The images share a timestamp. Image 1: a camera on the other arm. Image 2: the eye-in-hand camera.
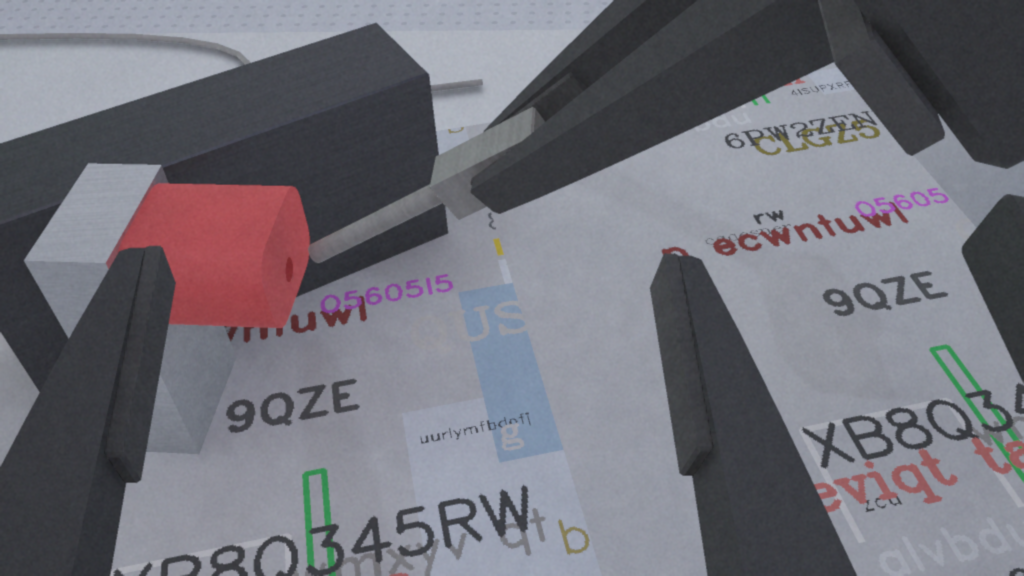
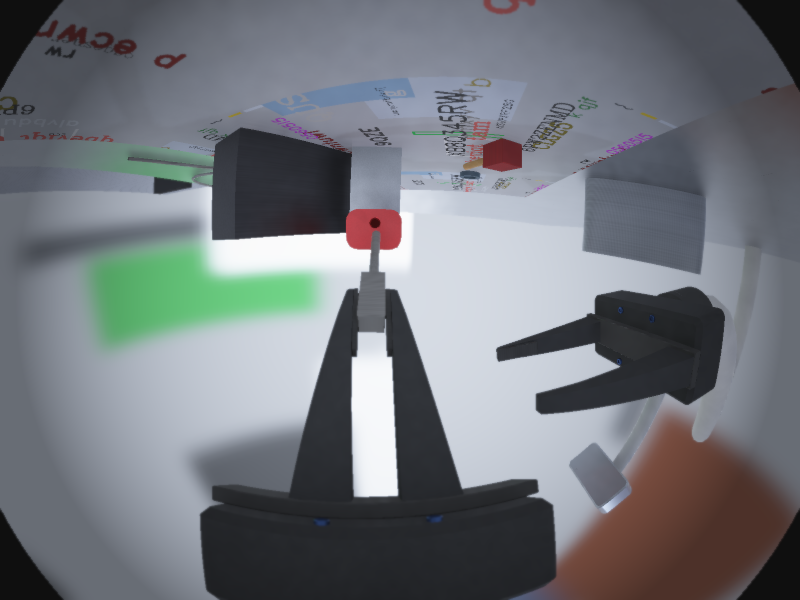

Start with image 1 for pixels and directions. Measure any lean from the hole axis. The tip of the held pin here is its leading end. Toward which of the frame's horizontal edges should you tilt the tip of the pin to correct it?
Toward the top edge
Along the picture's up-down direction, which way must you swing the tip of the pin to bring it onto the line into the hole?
Upward
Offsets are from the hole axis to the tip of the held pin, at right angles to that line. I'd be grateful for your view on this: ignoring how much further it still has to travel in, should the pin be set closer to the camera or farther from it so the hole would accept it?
farther
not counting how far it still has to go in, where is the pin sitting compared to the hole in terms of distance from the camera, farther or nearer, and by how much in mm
nearer, 5.9 mm
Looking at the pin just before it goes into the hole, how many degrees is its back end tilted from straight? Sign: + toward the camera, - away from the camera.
+21.7°
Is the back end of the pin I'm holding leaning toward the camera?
Yes.
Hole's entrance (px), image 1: (290, 269)
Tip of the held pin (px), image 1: (315, 253)
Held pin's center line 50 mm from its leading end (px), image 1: (467, 178)
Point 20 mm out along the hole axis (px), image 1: (361, 271)
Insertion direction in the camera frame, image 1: [-1.00, -0.03, 0.09]
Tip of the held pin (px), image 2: (376, 234)
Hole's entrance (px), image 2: (375, 222)
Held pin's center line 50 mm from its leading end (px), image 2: (372, 288)
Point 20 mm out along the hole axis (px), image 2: (374, 222)
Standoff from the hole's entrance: 8.8 mm
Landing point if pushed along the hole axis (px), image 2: (376, 233)
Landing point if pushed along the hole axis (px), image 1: (283, 252)
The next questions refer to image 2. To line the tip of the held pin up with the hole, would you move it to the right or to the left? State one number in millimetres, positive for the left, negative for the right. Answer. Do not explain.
0.7
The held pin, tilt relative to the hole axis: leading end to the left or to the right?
Right
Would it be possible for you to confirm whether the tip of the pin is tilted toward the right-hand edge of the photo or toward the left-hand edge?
It is tilted toward the right-hand edge.
